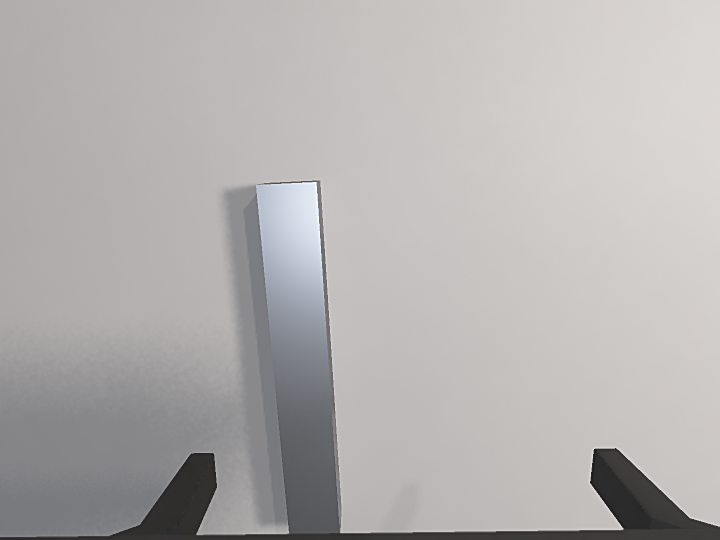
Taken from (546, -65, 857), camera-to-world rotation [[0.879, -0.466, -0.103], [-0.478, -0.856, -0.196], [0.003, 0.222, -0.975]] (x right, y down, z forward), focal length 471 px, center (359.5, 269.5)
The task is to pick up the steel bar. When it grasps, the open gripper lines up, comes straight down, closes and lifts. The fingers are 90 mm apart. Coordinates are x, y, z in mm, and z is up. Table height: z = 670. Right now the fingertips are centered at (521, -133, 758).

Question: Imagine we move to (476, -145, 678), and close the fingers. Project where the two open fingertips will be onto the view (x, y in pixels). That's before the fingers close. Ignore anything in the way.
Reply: (196, 418) and (411, 415)

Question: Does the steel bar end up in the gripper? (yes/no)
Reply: yes

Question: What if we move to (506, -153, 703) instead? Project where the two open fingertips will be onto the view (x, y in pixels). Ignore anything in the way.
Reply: (254, 436) and (500, 433)
